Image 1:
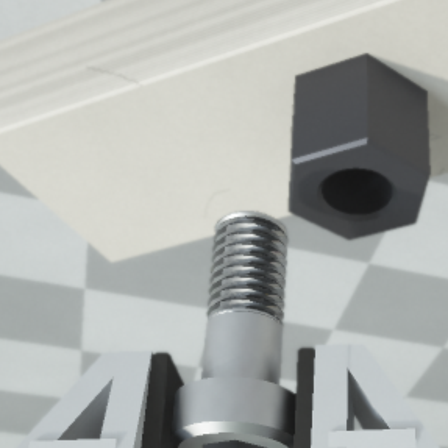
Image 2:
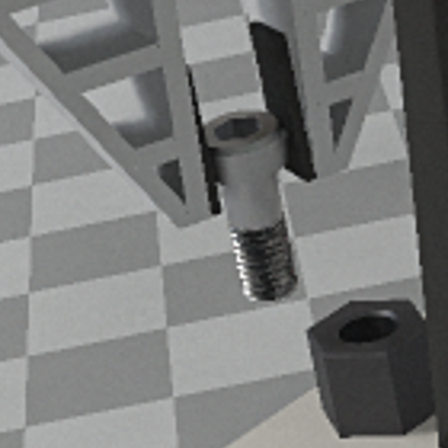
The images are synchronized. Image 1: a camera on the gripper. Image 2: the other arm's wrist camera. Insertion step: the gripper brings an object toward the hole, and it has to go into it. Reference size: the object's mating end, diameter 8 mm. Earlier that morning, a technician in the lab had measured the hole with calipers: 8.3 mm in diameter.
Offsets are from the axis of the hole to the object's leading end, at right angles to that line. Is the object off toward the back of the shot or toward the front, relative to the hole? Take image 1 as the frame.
Toward the front
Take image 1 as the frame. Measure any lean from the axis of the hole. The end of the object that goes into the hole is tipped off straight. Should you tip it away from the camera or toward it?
away
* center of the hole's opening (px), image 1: (357, 195)
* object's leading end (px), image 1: (252, 230)
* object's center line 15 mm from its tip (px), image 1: (242, 356)
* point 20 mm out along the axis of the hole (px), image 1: (356, 344)
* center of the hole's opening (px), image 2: (367, 326)
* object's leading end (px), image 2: (271, 289)
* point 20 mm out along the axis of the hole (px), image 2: (341, 197)
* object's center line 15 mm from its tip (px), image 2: (251, 195)
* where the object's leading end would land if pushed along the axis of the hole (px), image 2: (282, 341)
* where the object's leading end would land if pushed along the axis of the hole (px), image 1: (256, 170)
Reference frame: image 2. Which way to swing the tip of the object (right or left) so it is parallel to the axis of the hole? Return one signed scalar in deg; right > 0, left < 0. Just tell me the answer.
0
